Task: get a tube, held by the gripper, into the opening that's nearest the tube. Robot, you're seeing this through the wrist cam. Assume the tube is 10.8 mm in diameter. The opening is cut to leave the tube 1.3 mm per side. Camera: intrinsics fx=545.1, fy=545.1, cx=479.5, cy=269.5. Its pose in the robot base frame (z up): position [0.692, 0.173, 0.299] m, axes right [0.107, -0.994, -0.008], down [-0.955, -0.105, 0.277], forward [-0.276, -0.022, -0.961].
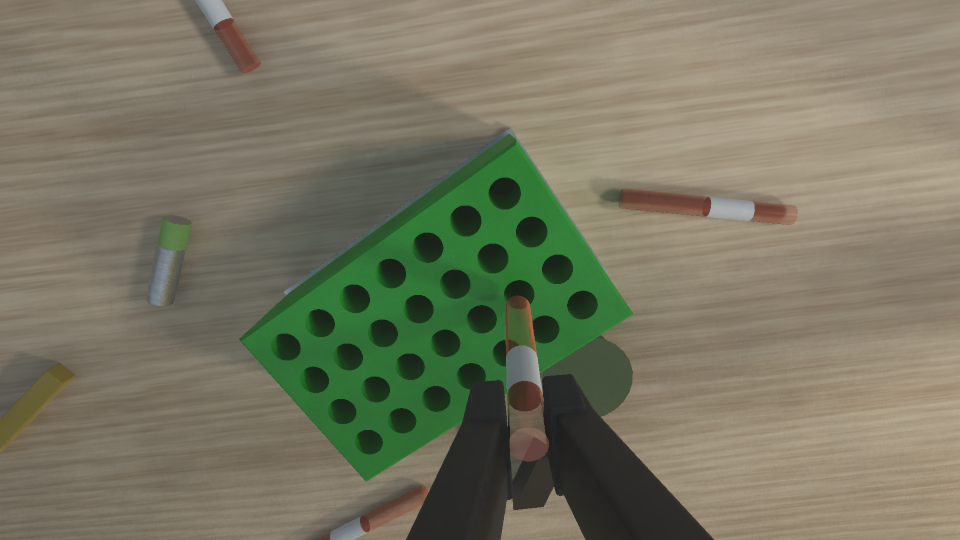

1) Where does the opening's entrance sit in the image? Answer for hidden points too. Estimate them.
[519, 294]

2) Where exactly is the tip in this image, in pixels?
[517, 306]

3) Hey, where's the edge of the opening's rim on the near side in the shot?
[516, 280]

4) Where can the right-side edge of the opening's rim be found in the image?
[534, 292]

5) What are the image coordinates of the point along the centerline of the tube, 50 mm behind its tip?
[522, 363]

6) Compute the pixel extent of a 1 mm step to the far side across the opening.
2.2

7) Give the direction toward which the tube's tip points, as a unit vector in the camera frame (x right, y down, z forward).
[0.03, -0.33, 0.94]

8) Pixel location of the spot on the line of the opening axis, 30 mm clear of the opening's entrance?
[523, 319]

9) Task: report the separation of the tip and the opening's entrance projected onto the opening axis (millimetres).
7 mm

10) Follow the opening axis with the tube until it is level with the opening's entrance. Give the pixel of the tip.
[516, 301]

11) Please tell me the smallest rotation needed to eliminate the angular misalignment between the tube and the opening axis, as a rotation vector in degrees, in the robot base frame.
[1, 3, 0]

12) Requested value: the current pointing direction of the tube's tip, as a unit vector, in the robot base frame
[0.06, -0.02, -1.00]

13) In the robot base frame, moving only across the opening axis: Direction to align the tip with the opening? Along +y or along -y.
-y

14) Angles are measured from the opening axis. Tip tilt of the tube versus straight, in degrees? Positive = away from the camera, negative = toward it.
-3°

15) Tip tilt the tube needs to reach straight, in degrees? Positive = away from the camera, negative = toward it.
+3°

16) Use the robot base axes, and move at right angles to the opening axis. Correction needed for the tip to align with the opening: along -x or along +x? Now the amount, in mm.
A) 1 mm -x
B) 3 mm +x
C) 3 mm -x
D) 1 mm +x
B

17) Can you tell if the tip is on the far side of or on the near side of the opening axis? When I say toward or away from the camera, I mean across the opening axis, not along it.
far side

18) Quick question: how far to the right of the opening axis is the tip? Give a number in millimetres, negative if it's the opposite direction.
-2

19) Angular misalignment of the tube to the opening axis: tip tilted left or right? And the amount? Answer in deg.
right, 2°
